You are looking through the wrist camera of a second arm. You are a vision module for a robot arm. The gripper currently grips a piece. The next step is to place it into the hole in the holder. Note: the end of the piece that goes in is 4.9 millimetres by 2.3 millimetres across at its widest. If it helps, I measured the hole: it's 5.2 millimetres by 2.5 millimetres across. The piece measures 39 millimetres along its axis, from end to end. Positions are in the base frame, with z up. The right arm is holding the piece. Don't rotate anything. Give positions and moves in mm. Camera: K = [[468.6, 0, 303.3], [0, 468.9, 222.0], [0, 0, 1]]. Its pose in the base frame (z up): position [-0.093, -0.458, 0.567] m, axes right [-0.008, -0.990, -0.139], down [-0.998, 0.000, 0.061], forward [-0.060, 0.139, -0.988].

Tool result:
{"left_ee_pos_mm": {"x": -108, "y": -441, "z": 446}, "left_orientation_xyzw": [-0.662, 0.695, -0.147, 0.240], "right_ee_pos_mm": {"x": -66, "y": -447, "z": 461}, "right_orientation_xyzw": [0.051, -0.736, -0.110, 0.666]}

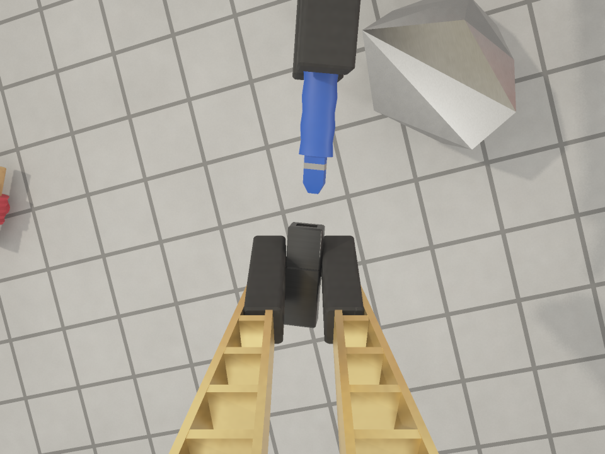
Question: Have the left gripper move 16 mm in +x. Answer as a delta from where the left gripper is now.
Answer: {"x": 16, "y": 0, "z": 0}
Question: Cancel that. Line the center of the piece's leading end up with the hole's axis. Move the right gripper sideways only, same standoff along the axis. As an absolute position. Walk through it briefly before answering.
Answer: Now at {"x": -66, "y": -447, "z": 461}
Move by {"x": 0, "y": 1, "z": 0}
x: -66 + 0 = -66
y: -447 + 1 = -446
z: 461 + 0 = 461
Answer: {"x": -66, "y": -446, "z": 461}
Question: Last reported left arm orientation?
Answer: [-0.662, 0.695, -0.147, 0.240]
